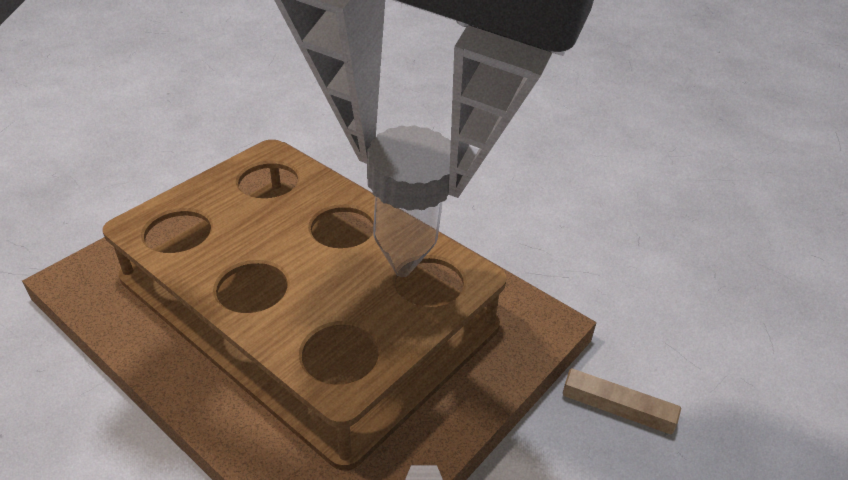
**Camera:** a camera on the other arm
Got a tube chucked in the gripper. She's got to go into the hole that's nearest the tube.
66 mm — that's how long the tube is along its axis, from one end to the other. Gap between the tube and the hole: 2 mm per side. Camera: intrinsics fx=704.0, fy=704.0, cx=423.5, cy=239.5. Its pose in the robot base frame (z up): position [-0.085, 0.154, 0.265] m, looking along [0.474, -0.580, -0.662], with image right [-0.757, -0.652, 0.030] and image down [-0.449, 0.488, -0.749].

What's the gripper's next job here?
Swing the tube's back end 3° left and 5° farther from the camera, pivoting on its lower end. Shift the tube 12 mm right and 2 mm farther from the camera. Then push it straight in.
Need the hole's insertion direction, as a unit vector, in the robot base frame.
[0.00, 0.00, -1.00]
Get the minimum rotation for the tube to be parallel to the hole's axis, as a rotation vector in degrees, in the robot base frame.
[2, 6, 0]
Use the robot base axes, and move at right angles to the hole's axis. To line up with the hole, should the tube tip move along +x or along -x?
-x
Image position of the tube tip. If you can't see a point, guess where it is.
(402, 271)
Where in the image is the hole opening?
(429, 279)
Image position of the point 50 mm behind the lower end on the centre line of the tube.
(410, 185)
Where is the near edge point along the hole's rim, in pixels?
(429, 305)
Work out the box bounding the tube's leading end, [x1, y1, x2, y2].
[394, 265, 410, 277]
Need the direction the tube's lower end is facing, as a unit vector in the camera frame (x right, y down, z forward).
[-0.08, 0.68, 0.72]
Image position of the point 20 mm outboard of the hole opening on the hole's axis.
(431, 246)
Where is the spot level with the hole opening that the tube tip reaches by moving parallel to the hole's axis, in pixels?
(402, 282)
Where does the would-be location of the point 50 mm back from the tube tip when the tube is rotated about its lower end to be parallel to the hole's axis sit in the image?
(403, 177)
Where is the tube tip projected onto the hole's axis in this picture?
(430, 268)
